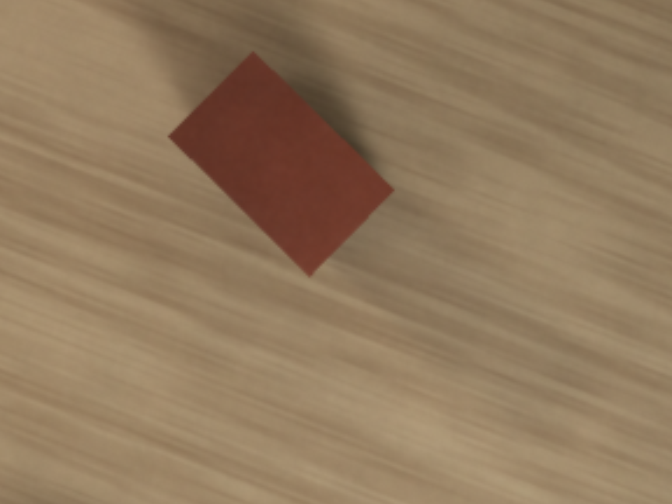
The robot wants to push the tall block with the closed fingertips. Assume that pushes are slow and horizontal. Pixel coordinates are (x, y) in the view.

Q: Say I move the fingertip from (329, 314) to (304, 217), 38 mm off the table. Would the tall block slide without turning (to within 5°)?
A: Yes
